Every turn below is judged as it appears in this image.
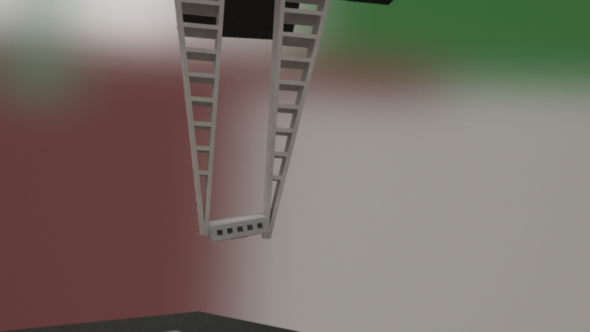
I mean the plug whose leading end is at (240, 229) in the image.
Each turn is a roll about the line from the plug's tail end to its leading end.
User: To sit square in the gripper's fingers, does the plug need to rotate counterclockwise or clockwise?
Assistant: Clockwise

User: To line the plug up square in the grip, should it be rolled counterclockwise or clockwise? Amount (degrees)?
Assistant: 13° clockwise
